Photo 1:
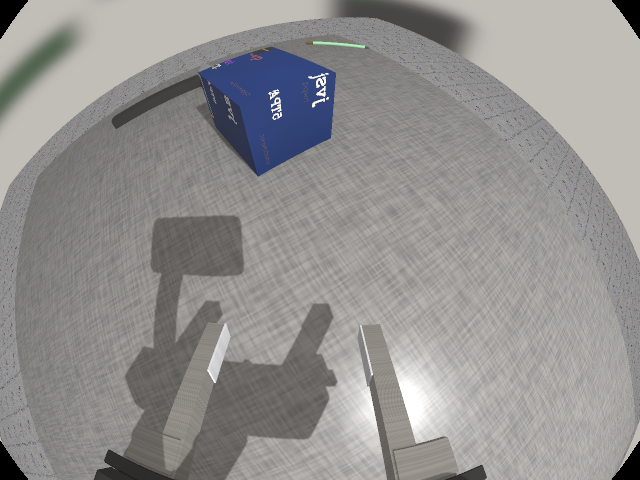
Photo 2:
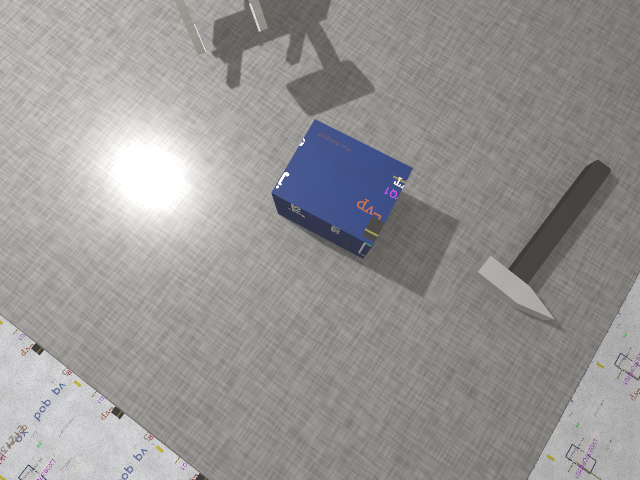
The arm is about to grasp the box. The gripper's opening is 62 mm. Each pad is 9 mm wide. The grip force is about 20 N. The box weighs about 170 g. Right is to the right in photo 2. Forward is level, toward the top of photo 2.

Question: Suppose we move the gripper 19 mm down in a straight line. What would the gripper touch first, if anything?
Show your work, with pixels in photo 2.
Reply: Path of the gripper's tip: (233, 41) to (236, 52)
Height above the table: 46 mm to 27 mm
Nothing is in the way.
Answer: Nothing
